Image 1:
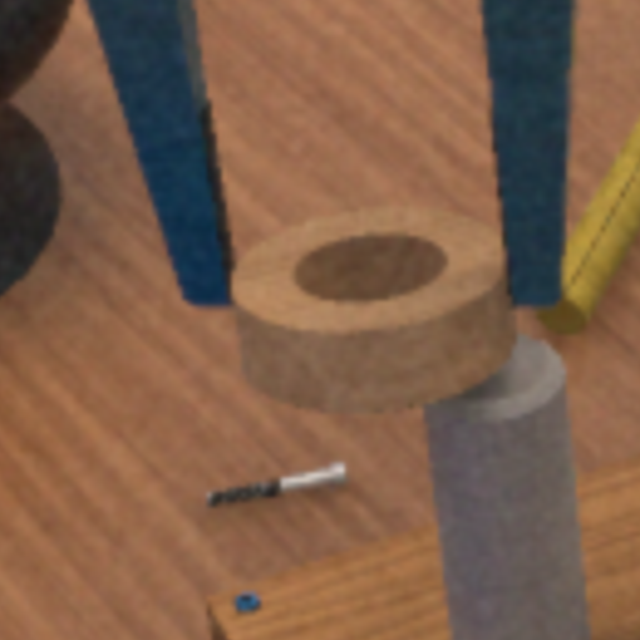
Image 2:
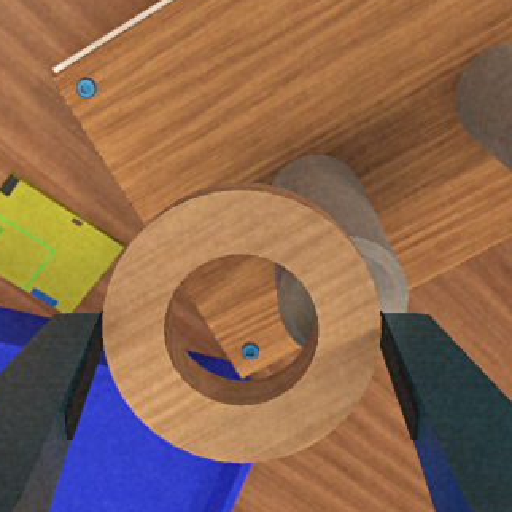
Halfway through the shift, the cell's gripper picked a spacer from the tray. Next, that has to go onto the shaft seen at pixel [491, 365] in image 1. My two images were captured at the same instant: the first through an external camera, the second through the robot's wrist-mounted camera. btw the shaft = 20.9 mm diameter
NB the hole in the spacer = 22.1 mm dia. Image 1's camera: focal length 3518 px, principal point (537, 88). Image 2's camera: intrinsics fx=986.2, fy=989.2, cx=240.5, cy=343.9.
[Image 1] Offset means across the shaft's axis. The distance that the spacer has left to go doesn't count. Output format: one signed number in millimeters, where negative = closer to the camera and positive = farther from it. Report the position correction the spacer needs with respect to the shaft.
-3.2
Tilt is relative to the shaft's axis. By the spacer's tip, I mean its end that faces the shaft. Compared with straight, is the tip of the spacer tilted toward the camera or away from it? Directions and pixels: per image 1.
The tip is tilted 9° toward the camera.
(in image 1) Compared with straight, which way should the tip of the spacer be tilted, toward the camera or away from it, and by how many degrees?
Away from the camera, 9°
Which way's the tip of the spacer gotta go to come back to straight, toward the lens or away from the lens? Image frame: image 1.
Away
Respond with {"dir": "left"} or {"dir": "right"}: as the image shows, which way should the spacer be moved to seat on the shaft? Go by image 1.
{"dir": "right"}
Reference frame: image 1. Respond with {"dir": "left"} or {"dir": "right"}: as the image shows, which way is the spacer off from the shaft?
{"dir": "left"}
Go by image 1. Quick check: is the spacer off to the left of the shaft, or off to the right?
It's off to the left.
